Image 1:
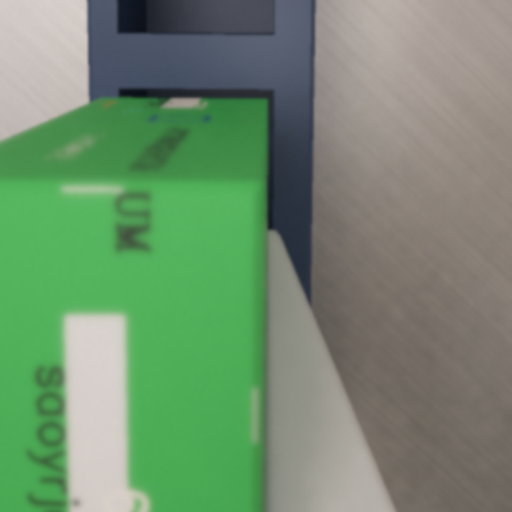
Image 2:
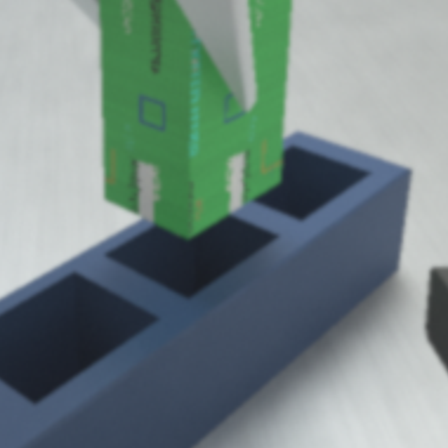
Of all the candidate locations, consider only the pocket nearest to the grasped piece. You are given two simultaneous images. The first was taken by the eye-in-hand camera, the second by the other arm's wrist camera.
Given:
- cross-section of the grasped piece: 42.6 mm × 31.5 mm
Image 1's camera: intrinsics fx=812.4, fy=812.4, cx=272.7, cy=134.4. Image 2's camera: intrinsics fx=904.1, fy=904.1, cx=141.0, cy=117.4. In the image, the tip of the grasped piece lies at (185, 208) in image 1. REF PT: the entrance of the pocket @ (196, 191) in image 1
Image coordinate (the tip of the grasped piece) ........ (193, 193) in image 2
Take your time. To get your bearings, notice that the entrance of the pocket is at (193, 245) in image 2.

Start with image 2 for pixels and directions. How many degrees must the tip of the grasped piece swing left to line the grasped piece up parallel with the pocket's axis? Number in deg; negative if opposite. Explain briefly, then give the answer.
Tip at (193, 193)
30 mm back along its center line: (195, 98)
If it were straight, that would be at (195, 98)
The difference has a component of 0.1 px left
At about 3.6 px/mm, that's 0.1 / 3.6 = 0.0 mm
Its rear end leans asin(0.0 / 30) = 0° that way
Answer: 0
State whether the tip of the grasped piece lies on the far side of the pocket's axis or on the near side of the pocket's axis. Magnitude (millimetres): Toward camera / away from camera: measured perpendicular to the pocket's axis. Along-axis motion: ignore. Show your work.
Image 2: tip at (193, 193), pocket at (193, 245)
Image 1: tip at (185, 208), pocket at (196, 191)
Let g be the gap along the axis, d the offset away from image 2's camera, and s the offset to the right in image 2
s ≈ -0.3 mm
In image 2 it looks 15.1 mm out along the axis: 0.85 g + 0.53 d = 15.1
In image 1 it looks -0.7 mm across the axis (right is positive): -0.89 d + 0.46 s = -0.7
Solving: g = 17.4 mm, d = 0.6 mm
Answer: 0.6 mm to the far side
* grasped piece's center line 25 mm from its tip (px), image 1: (169, 242)
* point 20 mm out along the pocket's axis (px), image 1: (187, 212)
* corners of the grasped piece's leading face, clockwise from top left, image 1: (106, 101), (263, 103), (261, 310), (109, 309)
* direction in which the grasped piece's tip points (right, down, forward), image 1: [0.00, -0.13, 0.99]
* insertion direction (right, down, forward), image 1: [0.00, -0.13, 0.99]
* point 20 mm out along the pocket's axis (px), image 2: (194, 186)
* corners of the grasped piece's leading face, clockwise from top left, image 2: (108, 201), (198, 154), (276, 184), (187, 239)
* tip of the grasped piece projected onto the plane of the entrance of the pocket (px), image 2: (192, 244)
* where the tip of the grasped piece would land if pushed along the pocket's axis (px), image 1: (193, 189)
